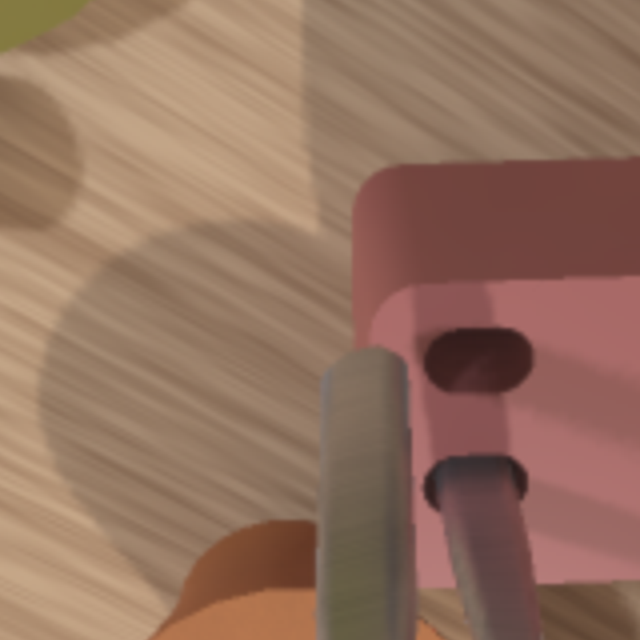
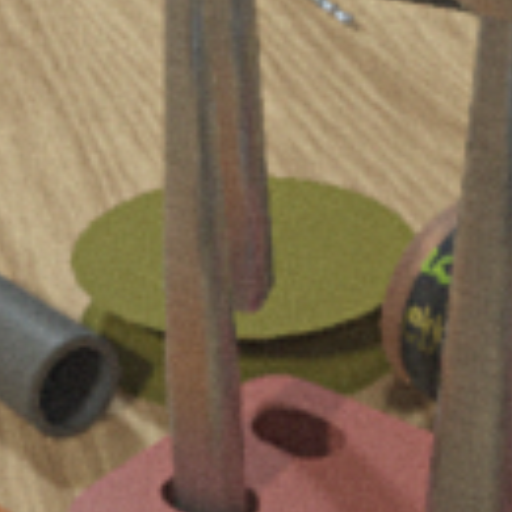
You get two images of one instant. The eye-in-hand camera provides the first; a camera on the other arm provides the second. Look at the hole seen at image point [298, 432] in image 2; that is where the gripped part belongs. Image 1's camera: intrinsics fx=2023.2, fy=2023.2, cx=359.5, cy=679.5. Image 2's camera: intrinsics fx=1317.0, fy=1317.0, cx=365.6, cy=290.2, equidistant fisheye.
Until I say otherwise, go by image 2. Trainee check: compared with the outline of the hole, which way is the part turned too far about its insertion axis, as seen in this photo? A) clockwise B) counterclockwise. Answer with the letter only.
B
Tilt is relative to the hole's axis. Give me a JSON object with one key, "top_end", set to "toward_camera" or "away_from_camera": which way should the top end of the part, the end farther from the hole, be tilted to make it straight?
{"top_end": "toward_camera"}
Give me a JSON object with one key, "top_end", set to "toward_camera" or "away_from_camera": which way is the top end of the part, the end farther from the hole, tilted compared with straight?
{"top_end": "away_from_camera"}
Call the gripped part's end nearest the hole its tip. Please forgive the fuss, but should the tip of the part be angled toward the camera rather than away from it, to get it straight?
No
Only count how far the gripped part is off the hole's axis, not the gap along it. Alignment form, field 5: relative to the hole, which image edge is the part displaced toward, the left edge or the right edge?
Left edge
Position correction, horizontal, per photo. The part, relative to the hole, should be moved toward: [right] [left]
Right
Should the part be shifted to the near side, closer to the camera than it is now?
Yes
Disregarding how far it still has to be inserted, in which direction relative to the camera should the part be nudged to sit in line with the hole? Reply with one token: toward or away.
toward
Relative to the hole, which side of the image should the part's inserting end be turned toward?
Left
